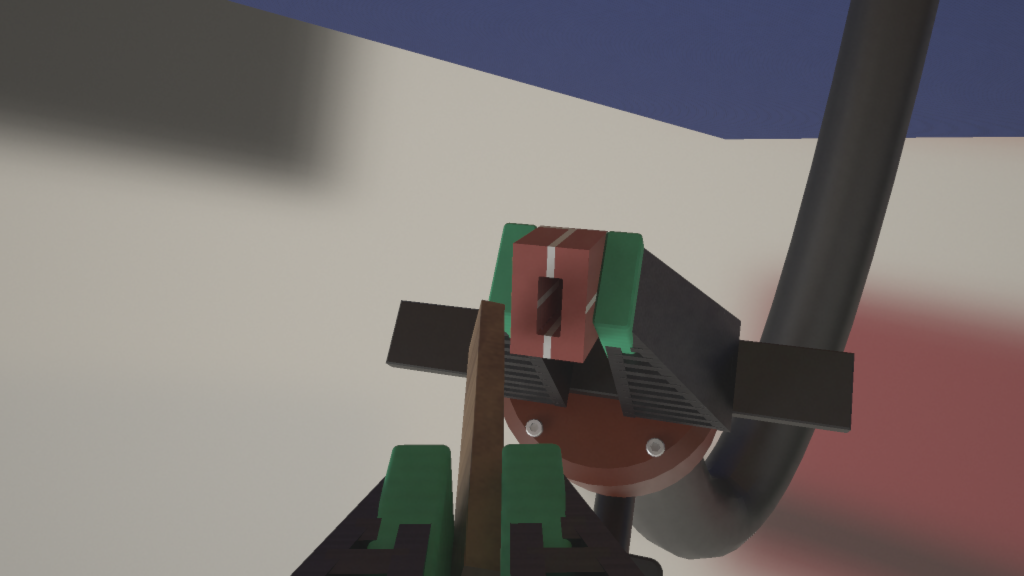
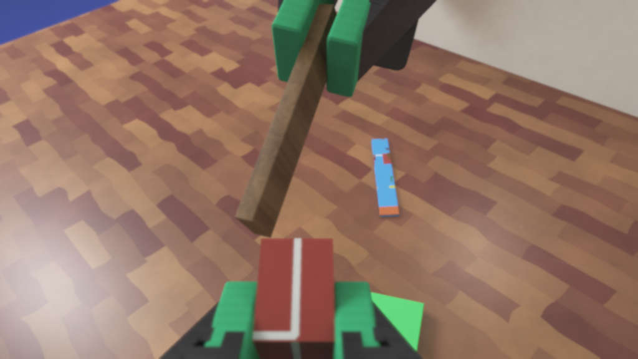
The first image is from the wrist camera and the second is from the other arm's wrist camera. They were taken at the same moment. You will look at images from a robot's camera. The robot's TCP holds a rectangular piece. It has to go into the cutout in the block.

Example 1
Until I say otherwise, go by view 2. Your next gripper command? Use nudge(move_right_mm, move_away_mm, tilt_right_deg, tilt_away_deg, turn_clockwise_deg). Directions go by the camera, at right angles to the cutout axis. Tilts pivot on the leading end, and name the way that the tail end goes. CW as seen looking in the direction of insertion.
nudge(10.2, 2.2, -16, 15, -14)

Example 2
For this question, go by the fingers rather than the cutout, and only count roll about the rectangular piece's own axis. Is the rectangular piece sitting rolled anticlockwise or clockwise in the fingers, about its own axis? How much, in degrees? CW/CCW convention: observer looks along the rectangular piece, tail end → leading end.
clockwise, 14°

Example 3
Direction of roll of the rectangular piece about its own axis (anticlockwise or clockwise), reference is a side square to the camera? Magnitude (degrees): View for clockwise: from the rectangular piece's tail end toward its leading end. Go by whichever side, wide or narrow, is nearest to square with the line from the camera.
clockwise, 28°
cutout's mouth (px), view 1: [549, 307]
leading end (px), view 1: [486, 327]
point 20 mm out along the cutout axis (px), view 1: [518, 341]
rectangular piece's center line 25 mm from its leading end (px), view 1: [482, 415]
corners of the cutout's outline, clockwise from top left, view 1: [538, 276], [563, 278], [560, 337], [536, 334]
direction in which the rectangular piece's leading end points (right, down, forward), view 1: [-0.01, -0.47, 0.88]
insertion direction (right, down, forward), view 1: [0.29, -0.24, 0.92]
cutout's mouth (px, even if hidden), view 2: [300, 260]
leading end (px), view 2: [253, 227]
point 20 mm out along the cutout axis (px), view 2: [302, 181]
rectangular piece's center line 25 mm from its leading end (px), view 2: [290, 127]
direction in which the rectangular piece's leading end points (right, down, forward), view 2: [-0.30, 0.89, -0.35]
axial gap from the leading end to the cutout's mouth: 0.59 cm
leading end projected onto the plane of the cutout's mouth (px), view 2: [251, 253]
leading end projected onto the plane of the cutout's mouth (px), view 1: [496, 318]

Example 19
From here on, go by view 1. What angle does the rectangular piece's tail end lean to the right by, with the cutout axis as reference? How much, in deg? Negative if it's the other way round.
+17

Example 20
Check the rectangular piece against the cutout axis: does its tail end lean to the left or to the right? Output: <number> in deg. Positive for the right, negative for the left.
+17
